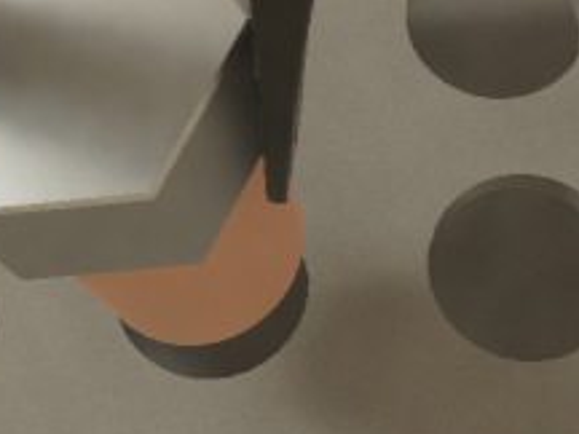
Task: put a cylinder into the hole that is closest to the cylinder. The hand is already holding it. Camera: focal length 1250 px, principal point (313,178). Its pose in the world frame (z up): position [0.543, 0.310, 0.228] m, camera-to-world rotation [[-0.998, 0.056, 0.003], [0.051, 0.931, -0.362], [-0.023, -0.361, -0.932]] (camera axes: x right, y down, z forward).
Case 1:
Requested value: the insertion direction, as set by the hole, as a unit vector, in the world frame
[0.00, 0.00, -1.00]

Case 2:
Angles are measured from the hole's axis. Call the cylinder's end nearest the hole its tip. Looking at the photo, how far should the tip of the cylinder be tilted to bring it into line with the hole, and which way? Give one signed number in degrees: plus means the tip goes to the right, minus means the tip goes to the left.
-6°

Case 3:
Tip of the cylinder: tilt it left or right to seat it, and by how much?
Left by 6°

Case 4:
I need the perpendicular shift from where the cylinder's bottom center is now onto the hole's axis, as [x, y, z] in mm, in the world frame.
[0.4, -0.1, 0.0]

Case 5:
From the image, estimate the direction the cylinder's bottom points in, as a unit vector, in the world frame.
[-0.12, 0.00, -0.99]
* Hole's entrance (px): (211,282)
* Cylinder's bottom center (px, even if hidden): (200,243)
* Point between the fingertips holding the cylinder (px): (104,146)
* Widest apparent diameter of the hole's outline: 197 px
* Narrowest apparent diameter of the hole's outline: 186 px
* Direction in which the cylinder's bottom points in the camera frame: [0.14, 0.35, 0.92]
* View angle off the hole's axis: 17 degrees
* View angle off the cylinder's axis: 22 degrees
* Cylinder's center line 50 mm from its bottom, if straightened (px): (145,84)
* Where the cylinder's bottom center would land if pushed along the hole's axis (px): (213,283)
